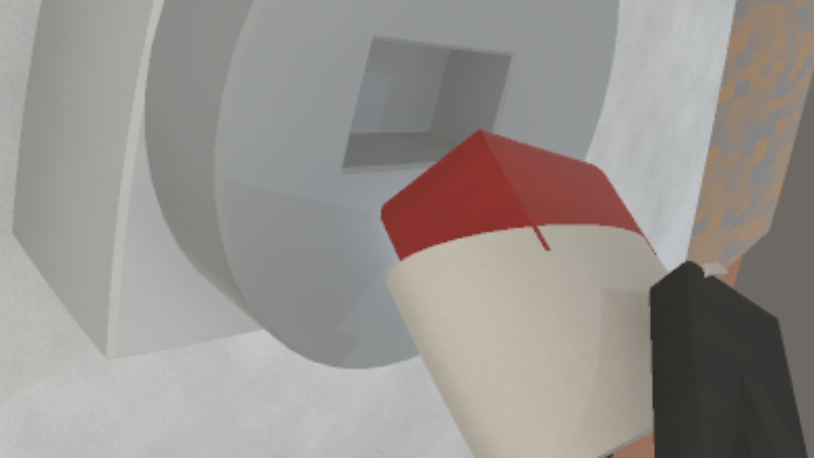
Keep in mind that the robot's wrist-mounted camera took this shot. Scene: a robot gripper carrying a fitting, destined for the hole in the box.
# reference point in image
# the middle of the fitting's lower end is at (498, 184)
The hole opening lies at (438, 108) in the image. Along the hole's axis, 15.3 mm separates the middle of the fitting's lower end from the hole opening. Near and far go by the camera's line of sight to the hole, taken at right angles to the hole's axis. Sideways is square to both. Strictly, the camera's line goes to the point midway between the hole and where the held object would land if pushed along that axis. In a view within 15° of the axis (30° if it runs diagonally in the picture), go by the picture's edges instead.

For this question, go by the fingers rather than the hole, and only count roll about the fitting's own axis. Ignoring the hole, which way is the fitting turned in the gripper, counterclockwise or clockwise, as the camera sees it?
It's turned clockwise in the gripper.
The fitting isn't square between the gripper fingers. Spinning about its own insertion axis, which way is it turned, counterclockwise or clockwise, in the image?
clockwise
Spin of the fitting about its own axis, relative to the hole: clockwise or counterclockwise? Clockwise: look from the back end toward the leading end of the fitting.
clockwise
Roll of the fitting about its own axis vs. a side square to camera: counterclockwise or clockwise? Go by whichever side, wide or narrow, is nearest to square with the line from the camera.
counterclockwise
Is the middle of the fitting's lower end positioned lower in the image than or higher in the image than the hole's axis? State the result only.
lower
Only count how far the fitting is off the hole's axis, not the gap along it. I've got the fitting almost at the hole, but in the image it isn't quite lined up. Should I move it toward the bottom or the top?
top
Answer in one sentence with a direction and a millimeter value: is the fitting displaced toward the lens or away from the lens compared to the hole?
It is displaced 2.3 mm toward the lens.
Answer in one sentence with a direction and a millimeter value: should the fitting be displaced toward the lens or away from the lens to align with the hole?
It should be displaced 2.3 mm away from the lens.
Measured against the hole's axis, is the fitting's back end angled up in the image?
no
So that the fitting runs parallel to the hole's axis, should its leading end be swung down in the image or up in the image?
down
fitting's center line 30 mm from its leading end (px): (616, 385)
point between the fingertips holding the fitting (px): (629, 364)
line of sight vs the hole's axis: 54 deg
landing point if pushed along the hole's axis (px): (412, 144)
